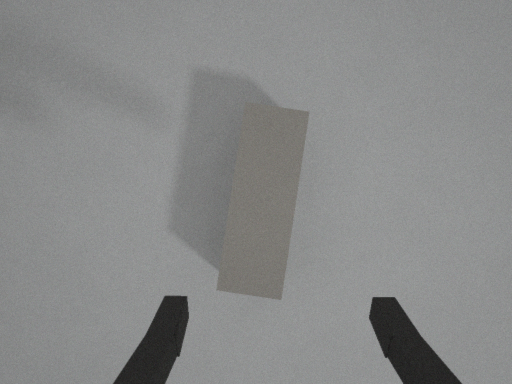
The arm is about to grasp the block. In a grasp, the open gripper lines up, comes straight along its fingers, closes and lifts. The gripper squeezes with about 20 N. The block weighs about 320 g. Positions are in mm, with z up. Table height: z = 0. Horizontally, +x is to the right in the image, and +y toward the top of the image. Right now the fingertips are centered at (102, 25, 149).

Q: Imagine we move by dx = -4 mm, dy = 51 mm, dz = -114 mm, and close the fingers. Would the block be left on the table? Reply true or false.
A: false
